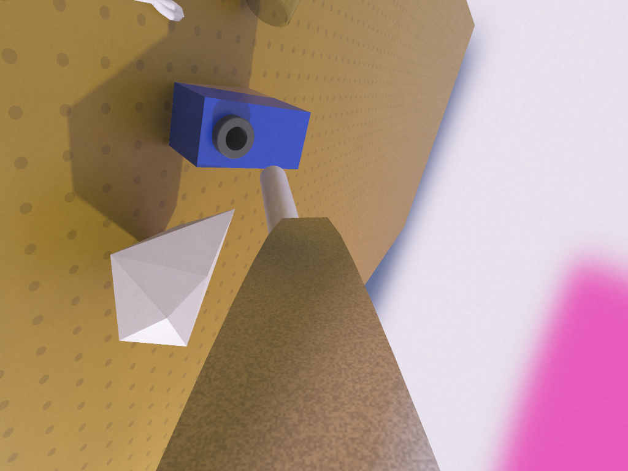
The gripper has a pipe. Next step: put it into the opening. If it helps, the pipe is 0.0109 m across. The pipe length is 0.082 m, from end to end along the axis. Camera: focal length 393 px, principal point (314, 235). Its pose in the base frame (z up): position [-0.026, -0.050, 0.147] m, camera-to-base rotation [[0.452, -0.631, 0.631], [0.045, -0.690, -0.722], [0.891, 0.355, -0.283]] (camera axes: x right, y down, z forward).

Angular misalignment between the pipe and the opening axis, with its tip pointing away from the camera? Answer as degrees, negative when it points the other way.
22
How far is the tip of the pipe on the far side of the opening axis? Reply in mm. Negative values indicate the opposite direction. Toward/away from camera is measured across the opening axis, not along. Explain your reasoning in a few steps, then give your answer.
Tip at (273, 178), opening at (236, 138)
Gap along the axis ≈ 41.8 mm
Pushed straight in, it lands at (224, 147)
Its miss has a component of 5.9 px nearer to the camera
Scale that way ≈ 1.83 px/mm
Offset = 5.9 / 1.83 = 3.2 mm
So: -3.2
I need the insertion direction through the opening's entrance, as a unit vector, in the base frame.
[0.41, -0.19, -0.89]
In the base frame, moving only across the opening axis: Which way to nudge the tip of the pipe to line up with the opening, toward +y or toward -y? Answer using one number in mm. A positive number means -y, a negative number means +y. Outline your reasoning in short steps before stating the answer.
Move toward the bottom of the picture ≈ -6.5 mm, along [-0.71, -0.68, -0.18]
Move further from the camera ≈ 3.2 mm, along [0.57, -0.71, 0.41]
y: -6.5 × -0.68 + 3.2 × -0.71 = 2.1 mm
So: -2.1
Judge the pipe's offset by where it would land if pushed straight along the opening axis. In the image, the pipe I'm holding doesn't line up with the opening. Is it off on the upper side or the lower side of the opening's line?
lower
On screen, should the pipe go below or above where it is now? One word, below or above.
above
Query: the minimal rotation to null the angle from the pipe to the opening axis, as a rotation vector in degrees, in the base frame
[6, 27, -3]
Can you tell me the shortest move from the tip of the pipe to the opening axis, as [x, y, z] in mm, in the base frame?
[6.4, 2.1, 2.5]
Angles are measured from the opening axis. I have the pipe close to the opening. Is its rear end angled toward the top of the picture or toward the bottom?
Bottom
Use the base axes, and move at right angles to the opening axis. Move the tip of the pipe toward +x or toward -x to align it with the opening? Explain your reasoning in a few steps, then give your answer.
Move toward the bottom of the picture ≈ -6.5 mm, along [-0.71, -0.68, -0.18]
Move further from the camera ≈ 3.2 mm, along [0.57, -0.71, 0.41]
x: -6.5 × -0.71 + 3.2 × 0.57 = 6.4 mm
So: +x
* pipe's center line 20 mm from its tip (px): (278, 201)
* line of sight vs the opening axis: 33°
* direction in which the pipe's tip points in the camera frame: [-0.18, -0.54, 0.82]
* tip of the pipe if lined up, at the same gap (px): (286, 167)
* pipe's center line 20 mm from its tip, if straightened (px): (302, 196)
